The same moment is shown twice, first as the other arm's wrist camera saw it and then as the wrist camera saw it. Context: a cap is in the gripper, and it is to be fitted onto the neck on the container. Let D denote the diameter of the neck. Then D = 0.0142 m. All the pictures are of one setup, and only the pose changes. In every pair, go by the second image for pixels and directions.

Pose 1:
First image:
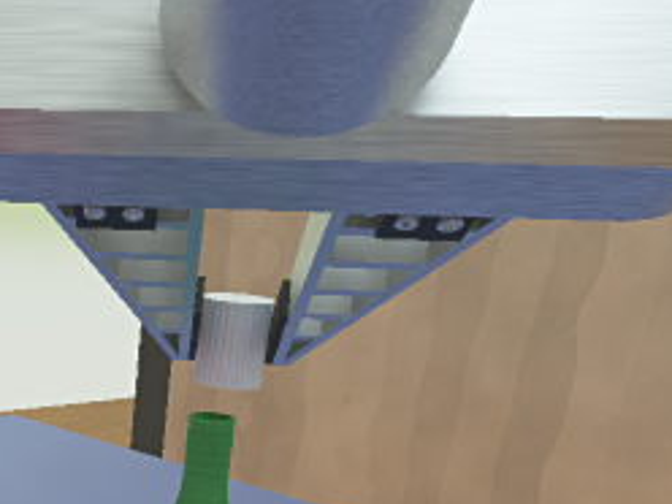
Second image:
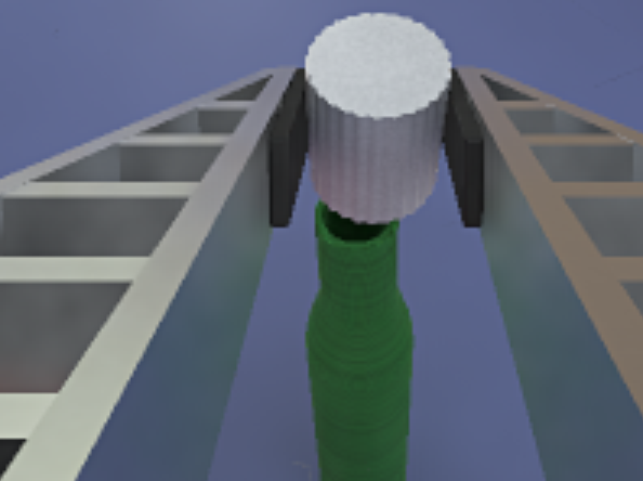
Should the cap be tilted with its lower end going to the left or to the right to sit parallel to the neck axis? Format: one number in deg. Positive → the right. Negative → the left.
+2
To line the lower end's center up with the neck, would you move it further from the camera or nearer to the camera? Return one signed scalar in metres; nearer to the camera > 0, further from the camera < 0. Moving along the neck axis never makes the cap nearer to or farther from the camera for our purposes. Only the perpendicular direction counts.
+0.0008

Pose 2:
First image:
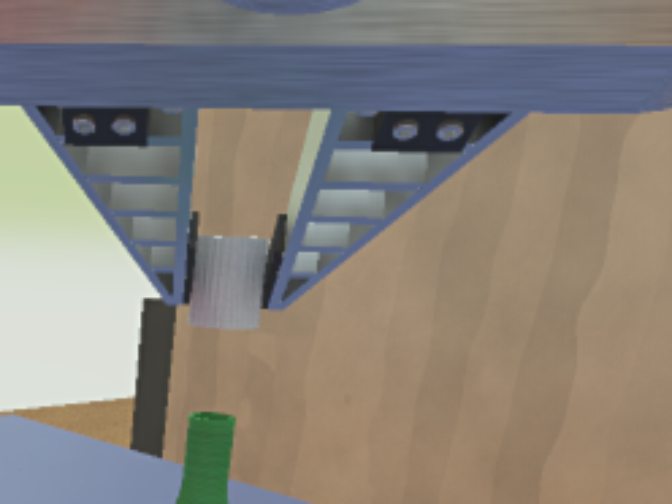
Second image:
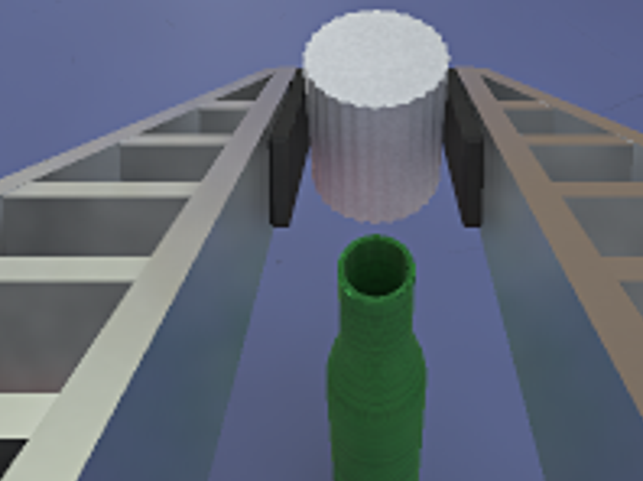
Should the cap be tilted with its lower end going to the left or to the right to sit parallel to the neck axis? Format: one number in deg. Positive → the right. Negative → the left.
0
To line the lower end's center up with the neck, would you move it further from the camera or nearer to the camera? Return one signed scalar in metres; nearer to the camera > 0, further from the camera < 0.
0.0000

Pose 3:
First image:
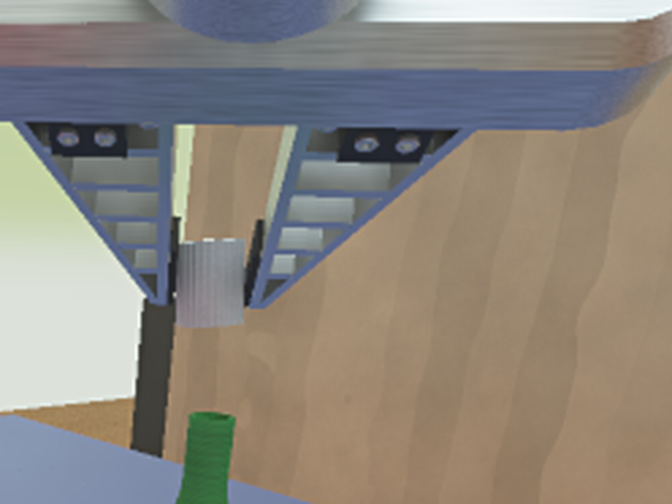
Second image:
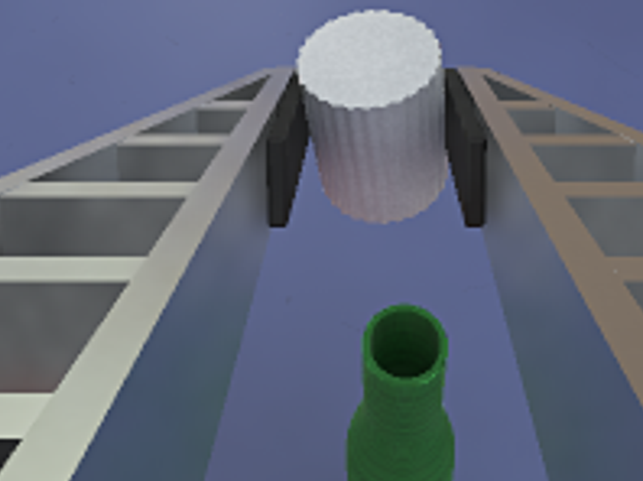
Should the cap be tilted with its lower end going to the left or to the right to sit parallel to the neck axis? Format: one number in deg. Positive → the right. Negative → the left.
-6
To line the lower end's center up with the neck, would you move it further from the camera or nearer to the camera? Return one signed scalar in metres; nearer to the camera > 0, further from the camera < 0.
+0.0147
